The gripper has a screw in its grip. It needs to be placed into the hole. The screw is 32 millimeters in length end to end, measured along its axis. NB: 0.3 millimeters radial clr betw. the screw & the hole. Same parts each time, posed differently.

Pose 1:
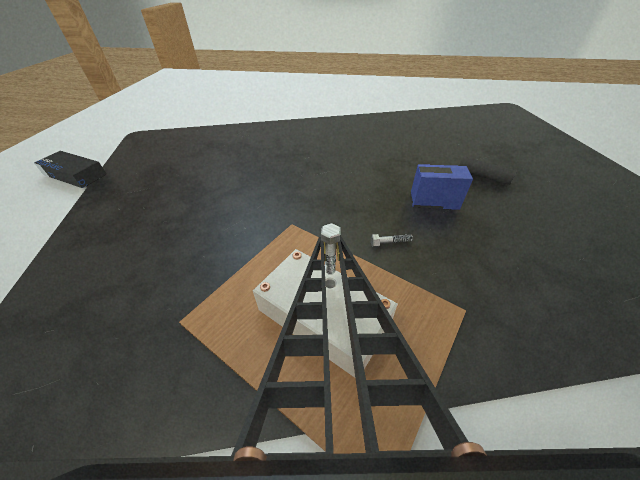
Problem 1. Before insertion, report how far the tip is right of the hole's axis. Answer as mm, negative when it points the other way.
0
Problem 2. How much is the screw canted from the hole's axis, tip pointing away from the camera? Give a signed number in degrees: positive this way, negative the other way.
0
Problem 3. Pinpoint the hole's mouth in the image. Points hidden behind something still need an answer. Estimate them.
(330, 283)
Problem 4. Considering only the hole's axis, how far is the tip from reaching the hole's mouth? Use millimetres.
12 mm

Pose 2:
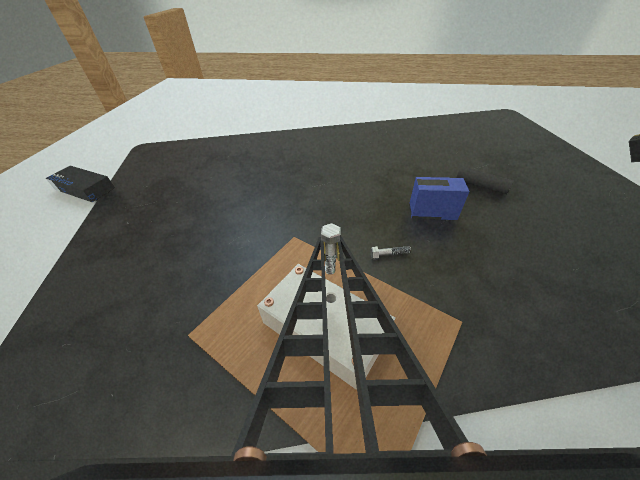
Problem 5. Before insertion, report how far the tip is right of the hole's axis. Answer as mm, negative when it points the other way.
0
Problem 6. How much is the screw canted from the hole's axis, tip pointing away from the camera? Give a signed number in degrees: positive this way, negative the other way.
0
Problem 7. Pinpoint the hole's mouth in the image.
(330, 297)
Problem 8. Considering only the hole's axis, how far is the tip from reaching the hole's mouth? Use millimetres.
25 mm

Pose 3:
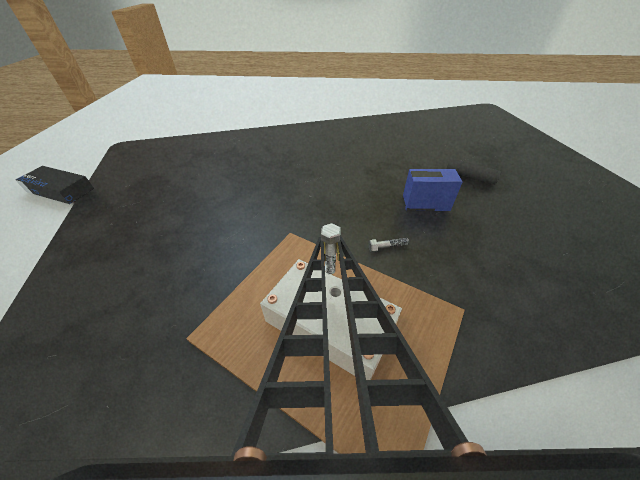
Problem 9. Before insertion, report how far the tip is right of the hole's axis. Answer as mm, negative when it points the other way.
-4
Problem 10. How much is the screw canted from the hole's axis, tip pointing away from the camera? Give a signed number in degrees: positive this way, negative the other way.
0
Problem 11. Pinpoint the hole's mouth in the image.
(335, 291)
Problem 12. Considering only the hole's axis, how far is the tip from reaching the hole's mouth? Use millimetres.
19 mm

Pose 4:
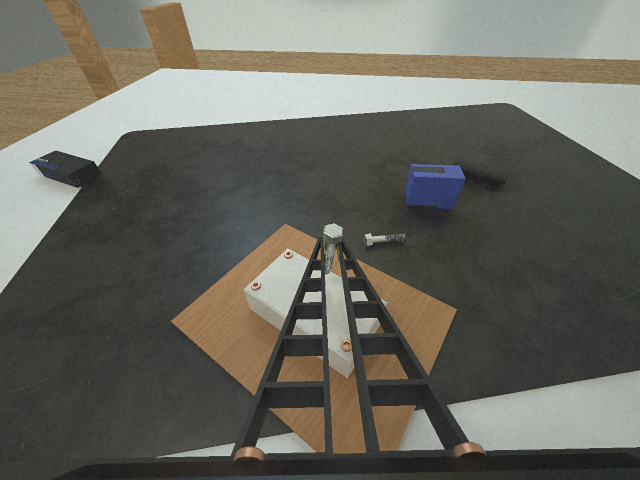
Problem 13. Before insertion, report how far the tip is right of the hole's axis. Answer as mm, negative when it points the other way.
3
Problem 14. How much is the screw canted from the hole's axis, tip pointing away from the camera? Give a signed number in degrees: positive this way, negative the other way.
0
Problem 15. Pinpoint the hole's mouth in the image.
(320, 282)
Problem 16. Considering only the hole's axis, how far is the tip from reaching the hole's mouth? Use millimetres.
12 mm

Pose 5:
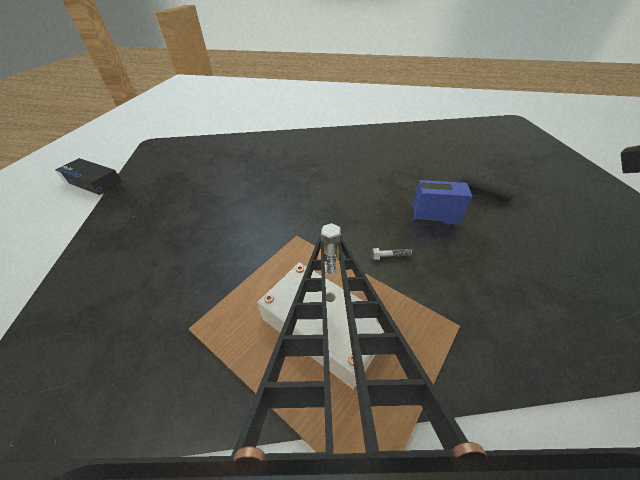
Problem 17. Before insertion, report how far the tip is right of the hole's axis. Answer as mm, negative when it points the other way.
0
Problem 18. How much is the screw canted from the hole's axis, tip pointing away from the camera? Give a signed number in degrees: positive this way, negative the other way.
0
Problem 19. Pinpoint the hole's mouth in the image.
(330, 296)
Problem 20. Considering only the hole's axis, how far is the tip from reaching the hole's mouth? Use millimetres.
26 mm

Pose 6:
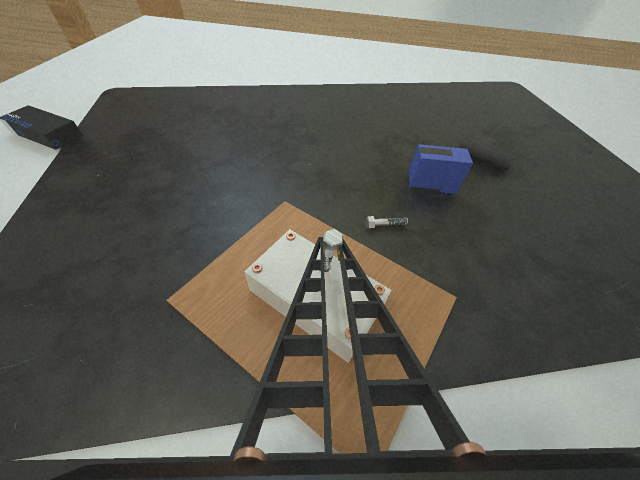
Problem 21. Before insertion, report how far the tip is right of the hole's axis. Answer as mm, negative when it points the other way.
0
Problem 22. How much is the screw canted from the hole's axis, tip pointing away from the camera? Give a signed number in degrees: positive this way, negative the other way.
7
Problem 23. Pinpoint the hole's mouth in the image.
(324, 266)
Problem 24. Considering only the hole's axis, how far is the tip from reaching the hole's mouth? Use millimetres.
1 mm

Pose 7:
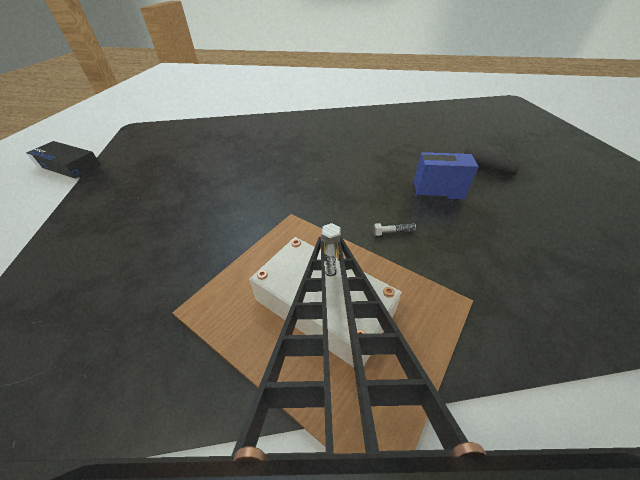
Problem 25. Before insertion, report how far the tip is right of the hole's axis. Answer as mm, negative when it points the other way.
0
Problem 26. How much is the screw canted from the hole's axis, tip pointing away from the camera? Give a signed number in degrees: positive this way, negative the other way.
0
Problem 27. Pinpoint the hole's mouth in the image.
(330, 270)
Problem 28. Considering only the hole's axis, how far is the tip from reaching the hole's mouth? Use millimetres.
0 mm

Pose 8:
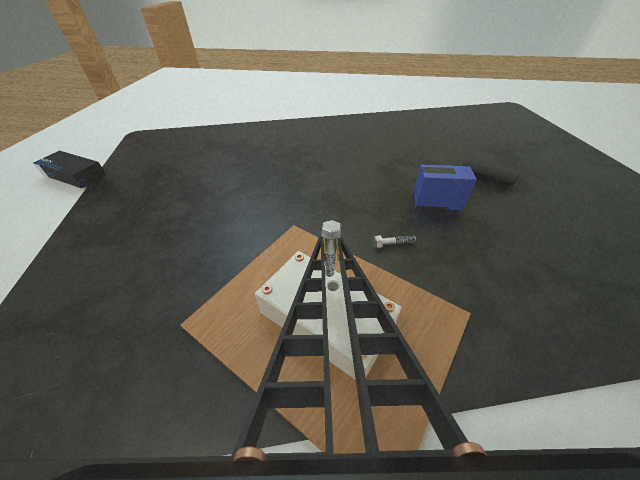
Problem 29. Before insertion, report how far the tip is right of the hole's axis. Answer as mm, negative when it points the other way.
-2
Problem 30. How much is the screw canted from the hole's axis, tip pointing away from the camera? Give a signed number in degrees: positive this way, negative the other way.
-9
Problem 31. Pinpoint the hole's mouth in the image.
(333, 285)
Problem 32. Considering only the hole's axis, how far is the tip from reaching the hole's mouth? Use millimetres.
12 mm
